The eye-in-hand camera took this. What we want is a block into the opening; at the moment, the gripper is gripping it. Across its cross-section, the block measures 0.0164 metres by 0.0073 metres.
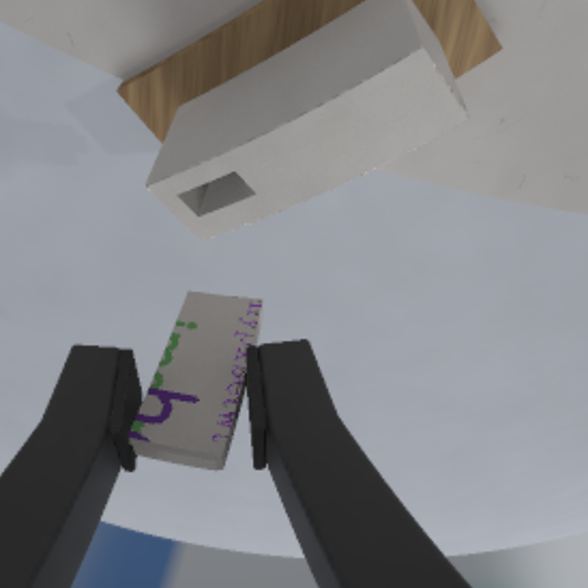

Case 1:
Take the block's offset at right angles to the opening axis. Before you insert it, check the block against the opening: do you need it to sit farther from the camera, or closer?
Closer
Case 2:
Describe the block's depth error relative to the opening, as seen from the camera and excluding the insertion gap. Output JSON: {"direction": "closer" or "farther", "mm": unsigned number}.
{"direction": "farther", "mm": 9.3}
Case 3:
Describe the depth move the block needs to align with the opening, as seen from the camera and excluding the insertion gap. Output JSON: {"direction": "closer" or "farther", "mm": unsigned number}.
{"direction": "closer", "mm": 9.3}
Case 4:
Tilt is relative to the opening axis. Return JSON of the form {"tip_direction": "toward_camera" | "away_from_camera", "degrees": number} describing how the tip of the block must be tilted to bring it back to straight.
{"tip_direction": "toward_camera", "degrees": 3}
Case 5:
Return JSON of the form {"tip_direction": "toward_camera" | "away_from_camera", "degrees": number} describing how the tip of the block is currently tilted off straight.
{"tip_direction": "away_from_camera", "degrees": 3}
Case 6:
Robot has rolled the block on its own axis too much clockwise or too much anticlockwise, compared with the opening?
clockwise
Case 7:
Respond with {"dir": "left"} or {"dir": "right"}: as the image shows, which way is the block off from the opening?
{"dir": "right"}
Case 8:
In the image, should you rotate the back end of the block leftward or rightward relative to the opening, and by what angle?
Rightward, 3°
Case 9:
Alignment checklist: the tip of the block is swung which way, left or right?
right
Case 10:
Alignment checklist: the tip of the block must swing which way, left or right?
left
